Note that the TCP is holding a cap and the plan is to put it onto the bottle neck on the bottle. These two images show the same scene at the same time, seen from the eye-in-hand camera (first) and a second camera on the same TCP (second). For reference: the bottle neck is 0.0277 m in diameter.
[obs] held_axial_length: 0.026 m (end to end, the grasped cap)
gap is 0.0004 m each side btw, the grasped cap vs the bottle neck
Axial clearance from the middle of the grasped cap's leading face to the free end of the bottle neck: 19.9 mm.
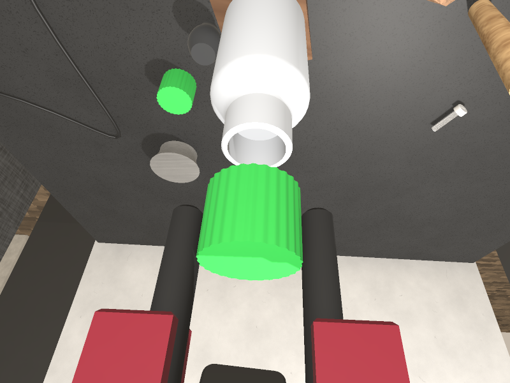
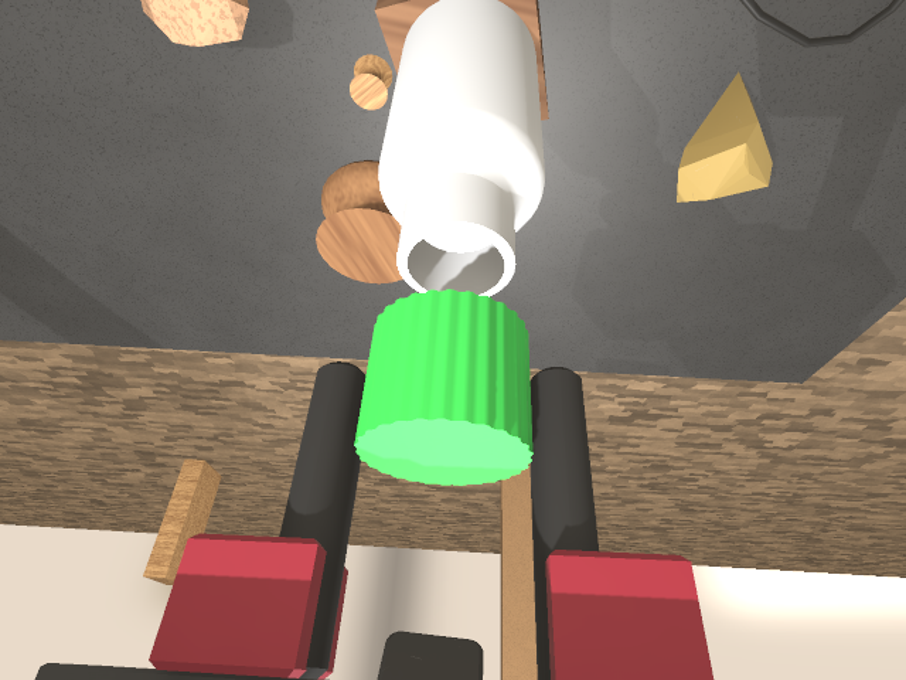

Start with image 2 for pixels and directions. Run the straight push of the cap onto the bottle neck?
Yes. It's lined up and straight, so guide it straight on.
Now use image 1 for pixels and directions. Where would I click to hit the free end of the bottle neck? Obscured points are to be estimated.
(256, 149)
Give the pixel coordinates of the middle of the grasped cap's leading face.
(254, 192)
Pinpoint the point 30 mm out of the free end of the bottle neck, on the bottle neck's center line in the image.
(252, 217)
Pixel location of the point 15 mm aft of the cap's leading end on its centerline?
(251, 230)
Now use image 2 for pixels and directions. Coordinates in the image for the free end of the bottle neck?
(455, 267)
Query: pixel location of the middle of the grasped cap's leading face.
(451, 338)
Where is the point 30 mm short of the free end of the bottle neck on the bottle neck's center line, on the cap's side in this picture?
(448, 380)
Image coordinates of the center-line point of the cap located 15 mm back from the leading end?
(446, 402)
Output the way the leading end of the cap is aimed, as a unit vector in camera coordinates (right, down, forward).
[0.05, -0.83, 0.56]
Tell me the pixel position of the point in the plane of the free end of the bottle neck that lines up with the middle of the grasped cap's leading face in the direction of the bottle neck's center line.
(455, 267)
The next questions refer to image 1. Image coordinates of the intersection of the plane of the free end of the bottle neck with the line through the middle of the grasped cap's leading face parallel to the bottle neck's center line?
(256, 149)
